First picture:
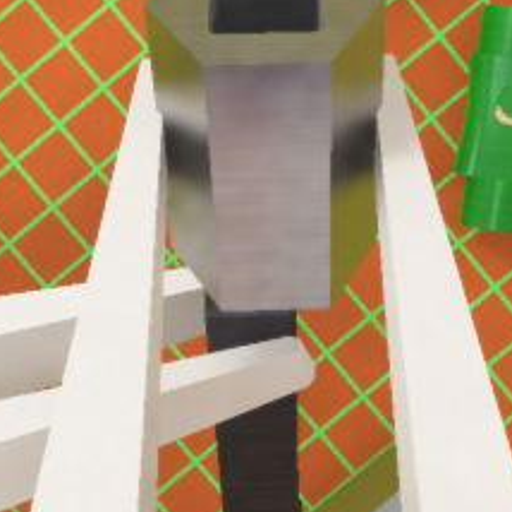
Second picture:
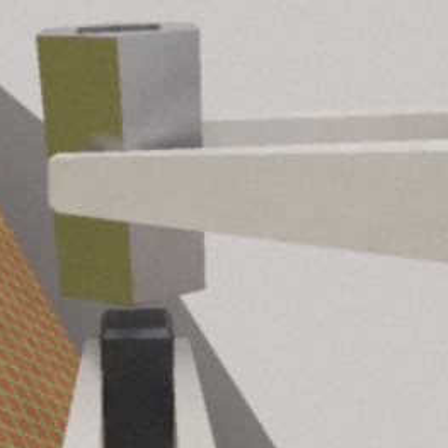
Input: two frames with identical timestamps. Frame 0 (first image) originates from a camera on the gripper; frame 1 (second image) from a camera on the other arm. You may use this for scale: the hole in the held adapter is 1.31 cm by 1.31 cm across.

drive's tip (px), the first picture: [249, 275]
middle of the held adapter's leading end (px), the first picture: [274, 244]
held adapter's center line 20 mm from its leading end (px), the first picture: [270, 133]
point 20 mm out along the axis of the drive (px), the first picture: [244, 173]
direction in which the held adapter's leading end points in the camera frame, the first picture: [0.00, 0.71, 0.71]
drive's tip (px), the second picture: [136, 318]
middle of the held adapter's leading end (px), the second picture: [133, 280]
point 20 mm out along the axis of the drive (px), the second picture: [134, 202]
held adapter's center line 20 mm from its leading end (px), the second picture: [126, 163]
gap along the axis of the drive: 0.006 m
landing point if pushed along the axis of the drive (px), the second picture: [134, 311]
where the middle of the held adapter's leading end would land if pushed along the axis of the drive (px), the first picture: [275, 272]
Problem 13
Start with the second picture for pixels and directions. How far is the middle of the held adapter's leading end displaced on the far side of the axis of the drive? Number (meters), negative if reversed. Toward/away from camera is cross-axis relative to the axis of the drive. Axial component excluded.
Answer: 0.004
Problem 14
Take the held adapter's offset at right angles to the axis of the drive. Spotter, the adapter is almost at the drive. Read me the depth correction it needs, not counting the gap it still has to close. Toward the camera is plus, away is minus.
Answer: +4 mm
